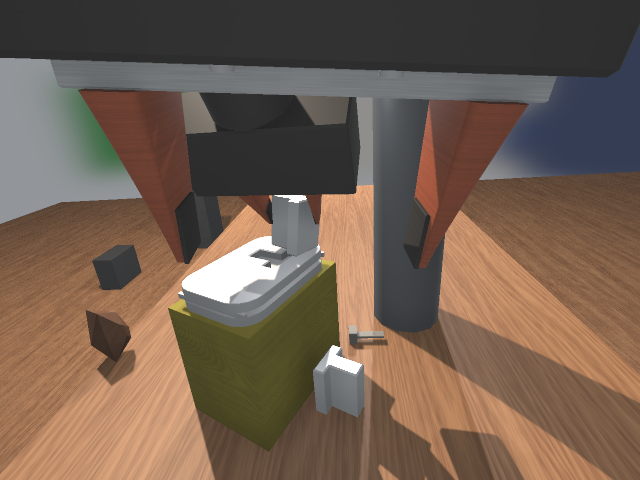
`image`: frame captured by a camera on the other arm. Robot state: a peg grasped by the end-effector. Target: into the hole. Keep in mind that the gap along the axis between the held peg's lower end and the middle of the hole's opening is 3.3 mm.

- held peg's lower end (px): (291, 247)
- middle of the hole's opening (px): (269, 255)
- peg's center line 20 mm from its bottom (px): (292, 225)
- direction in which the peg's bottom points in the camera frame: [-0.05, 0.95, 0.31]
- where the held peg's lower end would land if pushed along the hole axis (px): (291, 250)

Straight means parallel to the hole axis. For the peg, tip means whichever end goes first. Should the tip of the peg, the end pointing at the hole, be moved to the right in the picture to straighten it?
Yes

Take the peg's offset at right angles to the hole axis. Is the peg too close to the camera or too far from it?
Too far

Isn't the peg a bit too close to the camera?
No

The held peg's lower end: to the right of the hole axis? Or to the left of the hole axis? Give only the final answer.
right

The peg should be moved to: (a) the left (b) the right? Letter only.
a

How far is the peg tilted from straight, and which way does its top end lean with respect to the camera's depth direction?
3 degrees, top end away from the camera
